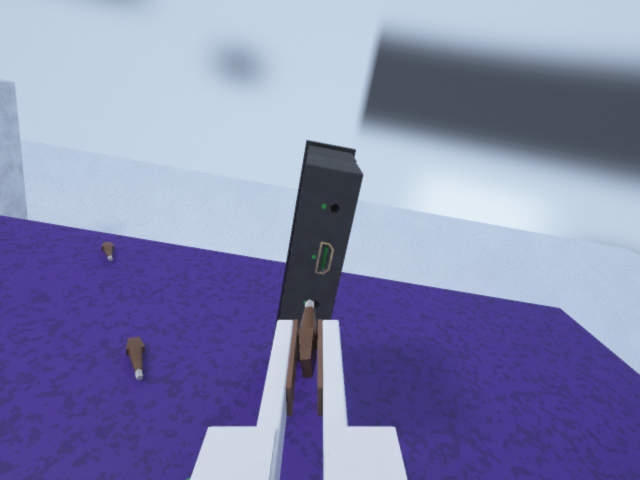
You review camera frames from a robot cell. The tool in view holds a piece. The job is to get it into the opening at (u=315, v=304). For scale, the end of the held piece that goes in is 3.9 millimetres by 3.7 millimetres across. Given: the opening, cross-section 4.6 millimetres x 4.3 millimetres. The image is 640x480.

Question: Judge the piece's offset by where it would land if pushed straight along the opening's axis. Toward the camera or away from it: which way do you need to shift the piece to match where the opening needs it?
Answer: Away
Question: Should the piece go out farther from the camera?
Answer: Yes
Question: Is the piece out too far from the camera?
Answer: No
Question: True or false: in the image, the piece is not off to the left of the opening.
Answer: False
